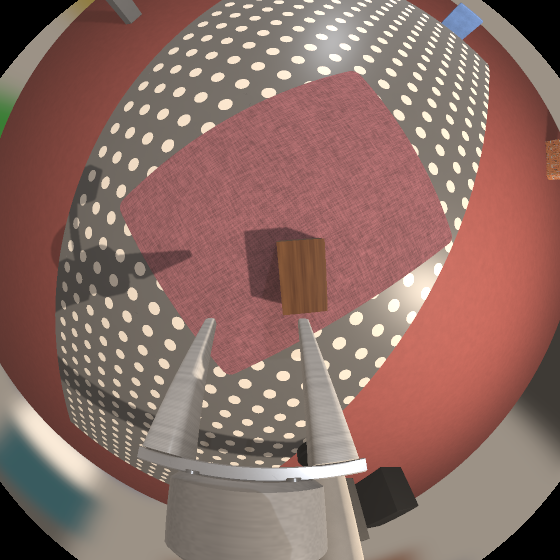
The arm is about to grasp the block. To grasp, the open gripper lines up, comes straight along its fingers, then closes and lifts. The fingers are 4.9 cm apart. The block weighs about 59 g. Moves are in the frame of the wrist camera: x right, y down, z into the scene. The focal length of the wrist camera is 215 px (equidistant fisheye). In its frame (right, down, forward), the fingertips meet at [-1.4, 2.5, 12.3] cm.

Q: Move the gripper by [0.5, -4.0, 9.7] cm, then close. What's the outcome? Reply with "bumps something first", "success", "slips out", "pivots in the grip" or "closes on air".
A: bumps something first

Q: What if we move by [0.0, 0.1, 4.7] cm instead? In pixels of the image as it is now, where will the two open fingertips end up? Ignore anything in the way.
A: [232, 312] and [293, 312]

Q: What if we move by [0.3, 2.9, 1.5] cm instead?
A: [228, 358] and [300, 359]
